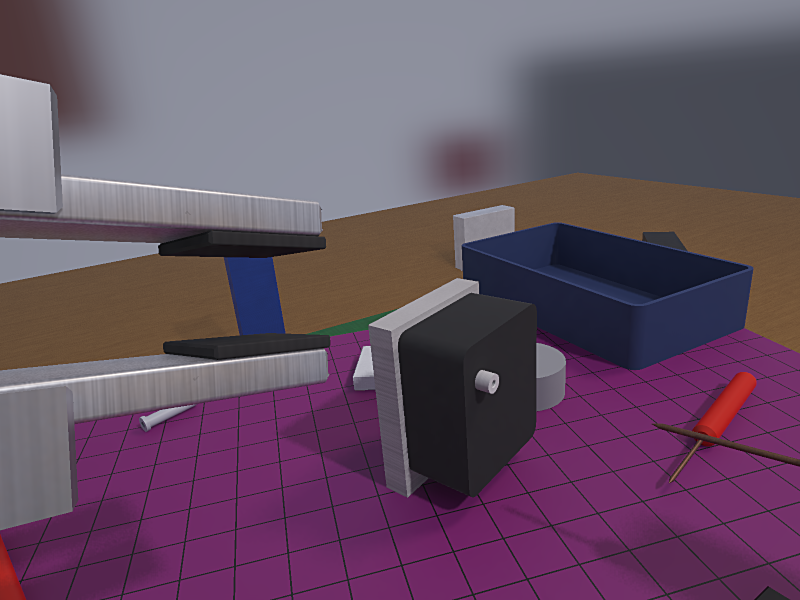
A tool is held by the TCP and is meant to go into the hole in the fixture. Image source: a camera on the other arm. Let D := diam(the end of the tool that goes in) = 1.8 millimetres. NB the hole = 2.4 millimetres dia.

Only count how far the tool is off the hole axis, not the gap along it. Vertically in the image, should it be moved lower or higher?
Lower
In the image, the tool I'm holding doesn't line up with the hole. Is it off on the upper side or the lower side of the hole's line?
upper
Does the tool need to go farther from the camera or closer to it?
Closer to the camera, by 2.8 mm.
